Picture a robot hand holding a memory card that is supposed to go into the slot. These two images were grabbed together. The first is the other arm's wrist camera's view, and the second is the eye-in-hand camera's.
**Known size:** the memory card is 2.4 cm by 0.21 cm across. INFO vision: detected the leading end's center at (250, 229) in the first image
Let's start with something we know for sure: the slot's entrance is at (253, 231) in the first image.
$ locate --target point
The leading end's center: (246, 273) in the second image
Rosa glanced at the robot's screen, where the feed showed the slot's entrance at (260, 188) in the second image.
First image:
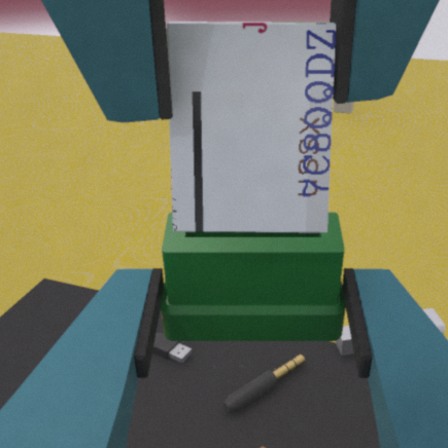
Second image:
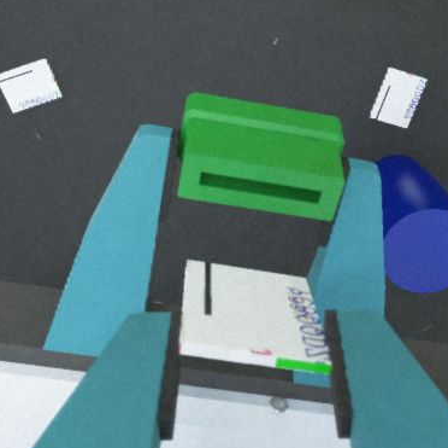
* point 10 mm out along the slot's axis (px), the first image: (253, 188)
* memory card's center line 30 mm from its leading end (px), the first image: (250, 36)
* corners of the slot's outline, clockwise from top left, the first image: (186, 225), (319, 225), (321, 237), (184, 237)
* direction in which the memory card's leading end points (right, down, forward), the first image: [0.00, 0.97, 0.25]
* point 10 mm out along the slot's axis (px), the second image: (260, 218)
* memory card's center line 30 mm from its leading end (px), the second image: (255, 352)
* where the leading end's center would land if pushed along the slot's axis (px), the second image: (246, 235)
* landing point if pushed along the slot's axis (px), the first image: (250, 282)
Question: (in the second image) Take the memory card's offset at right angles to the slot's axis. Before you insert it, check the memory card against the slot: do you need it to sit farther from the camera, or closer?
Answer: Closer
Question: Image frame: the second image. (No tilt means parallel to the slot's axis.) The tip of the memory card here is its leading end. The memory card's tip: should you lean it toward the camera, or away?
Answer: toward
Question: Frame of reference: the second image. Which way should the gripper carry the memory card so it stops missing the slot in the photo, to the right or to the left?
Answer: It should carry it to the right.
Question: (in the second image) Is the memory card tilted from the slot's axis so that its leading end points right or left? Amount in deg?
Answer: left, 4°
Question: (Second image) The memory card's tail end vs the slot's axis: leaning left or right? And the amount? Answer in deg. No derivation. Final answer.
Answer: right, 4°
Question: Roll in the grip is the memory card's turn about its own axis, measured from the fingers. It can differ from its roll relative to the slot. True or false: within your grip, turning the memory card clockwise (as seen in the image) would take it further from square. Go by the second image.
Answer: True
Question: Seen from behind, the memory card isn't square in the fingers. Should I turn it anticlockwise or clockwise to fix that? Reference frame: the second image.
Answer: anticlockwise
